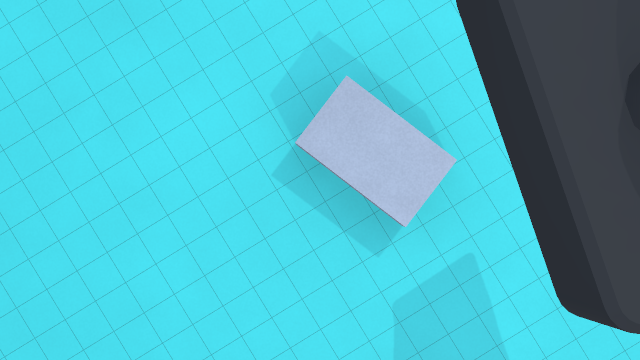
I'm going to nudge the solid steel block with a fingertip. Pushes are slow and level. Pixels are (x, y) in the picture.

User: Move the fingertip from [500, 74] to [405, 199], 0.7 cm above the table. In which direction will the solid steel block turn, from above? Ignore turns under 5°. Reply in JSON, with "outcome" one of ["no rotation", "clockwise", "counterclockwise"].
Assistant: {"outcome": "clockwise"}
